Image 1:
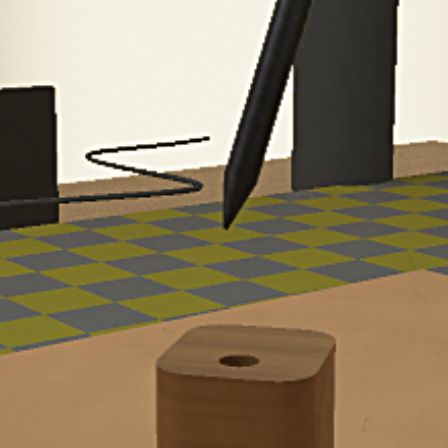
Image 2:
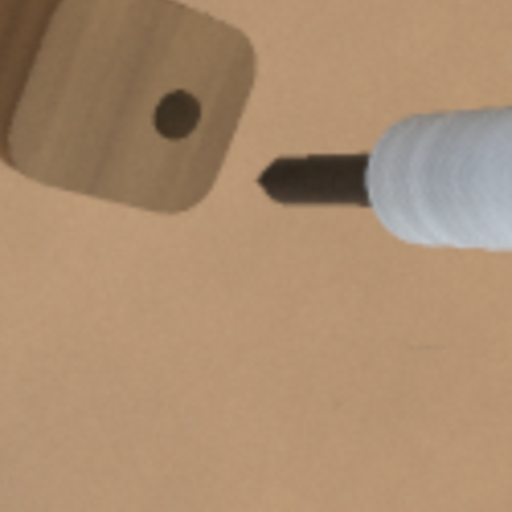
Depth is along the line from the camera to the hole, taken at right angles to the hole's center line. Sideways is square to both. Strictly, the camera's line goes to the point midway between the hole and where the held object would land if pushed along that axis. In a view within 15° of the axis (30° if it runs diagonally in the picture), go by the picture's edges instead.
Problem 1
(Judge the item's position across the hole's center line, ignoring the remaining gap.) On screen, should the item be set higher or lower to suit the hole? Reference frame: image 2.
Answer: higher
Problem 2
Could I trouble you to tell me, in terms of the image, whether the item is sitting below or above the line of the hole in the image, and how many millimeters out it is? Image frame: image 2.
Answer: Below, 2.3 mm
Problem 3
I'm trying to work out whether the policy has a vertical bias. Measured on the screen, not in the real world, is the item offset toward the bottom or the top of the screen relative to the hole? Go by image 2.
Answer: Bottom
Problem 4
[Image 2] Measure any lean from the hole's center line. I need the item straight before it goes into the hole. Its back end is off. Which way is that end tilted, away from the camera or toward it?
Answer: Toward the camera.
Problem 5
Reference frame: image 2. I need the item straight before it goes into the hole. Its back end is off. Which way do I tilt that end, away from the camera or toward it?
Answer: Away from the camera.
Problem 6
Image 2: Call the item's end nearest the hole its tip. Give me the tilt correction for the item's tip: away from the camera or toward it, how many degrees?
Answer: Toward the camera, 18.3°
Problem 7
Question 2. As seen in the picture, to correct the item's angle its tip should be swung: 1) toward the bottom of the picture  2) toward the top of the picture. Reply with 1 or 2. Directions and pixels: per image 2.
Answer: 2
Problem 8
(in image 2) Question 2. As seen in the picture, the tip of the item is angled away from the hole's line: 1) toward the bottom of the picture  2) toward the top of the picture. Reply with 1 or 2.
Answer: 1
